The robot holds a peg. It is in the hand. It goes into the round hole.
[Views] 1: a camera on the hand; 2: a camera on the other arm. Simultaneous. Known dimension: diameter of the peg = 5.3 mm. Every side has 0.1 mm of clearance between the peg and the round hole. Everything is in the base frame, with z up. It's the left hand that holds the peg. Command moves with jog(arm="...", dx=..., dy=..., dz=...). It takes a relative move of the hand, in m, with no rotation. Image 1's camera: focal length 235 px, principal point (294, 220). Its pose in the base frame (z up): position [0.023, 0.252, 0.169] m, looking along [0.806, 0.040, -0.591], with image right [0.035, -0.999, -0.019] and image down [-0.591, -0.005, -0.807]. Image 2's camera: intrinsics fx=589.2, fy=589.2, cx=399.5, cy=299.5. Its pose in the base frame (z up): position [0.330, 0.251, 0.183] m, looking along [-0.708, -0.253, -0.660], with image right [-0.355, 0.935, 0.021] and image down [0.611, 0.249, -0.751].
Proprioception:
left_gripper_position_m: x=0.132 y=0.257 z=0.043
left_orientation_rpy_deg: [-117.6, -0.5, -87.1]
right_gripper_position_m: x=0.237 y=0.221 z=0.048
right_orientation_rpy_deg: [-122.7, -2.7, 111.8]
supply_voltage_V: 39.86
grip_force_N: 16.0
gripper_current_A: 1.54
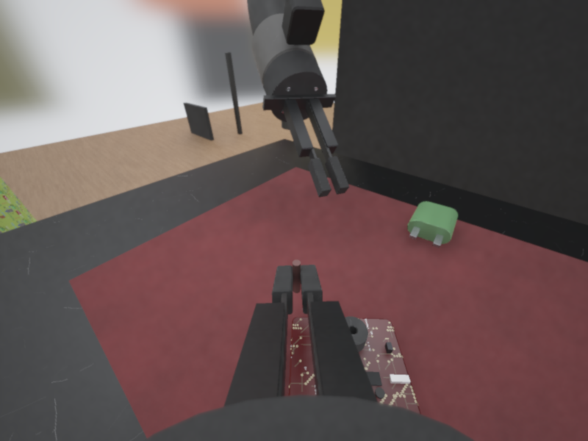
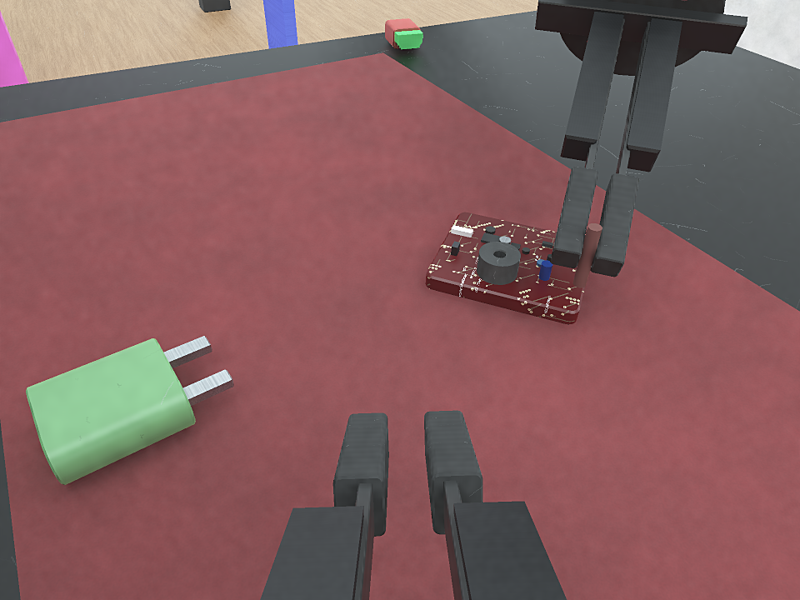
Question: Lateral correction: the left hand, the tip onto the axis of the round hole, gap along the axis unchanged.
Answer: jog(arm="left", dx=-0.022, dy=-0.037, dz=0.000)
